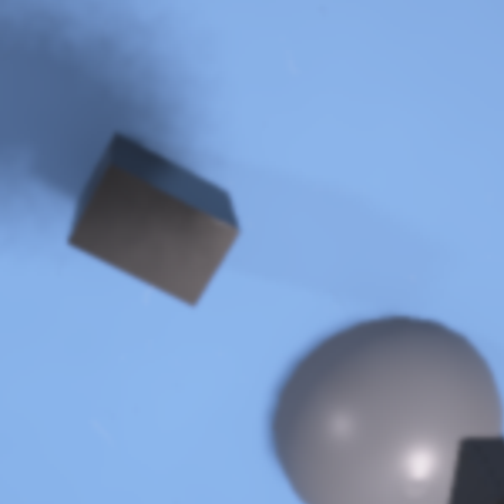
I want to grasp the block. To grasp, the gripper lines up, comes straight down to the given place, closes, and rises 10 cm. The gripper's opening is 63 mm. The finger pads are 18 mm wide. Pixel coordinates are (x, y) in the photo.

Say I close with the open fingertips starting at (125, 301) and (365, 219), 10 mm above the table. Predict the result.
A finger catches its edge, and pushes it aside.
